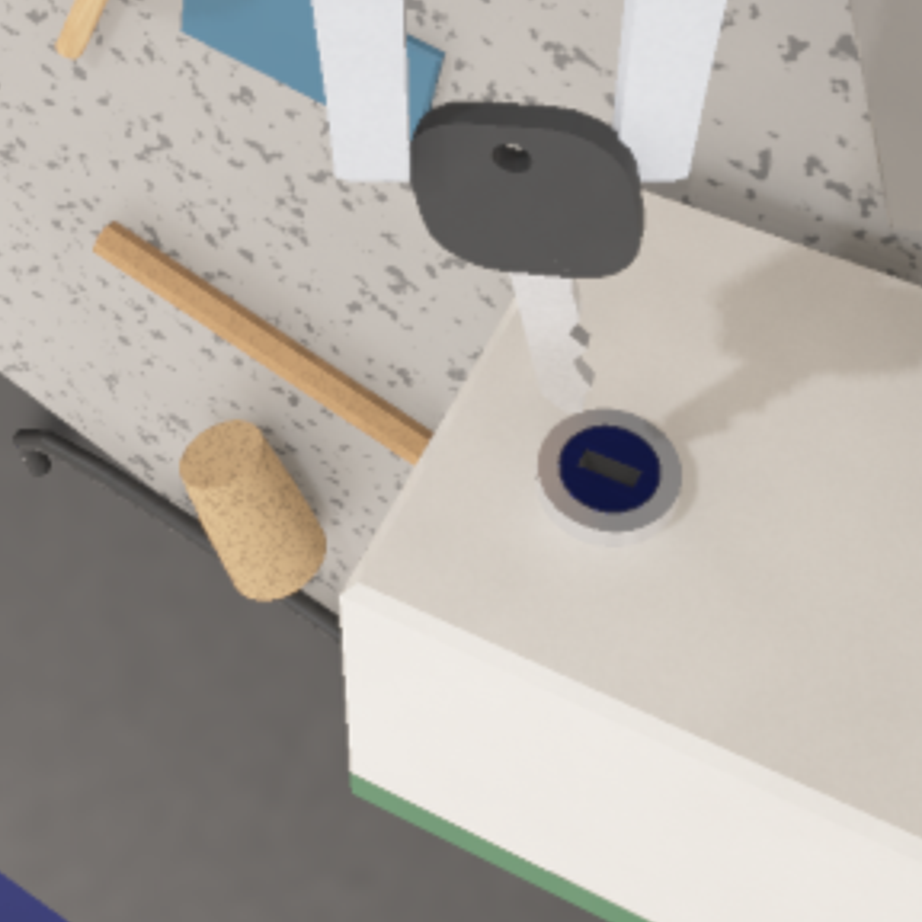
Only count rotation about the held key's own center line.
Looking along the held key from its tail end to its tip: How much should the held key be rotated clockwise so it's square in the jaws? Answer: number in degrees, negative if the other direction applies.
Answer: -15
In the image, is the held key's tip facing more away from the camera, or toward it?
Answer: away
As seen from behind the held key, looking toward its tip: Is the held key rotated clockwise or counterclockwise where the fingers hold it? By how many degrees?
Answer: clockwise, 15°
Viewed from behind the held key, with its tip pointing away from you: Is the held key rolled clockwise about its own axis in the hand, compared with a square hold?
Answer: yes
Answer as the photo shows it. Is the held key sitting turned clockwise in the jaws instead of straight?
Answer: yes
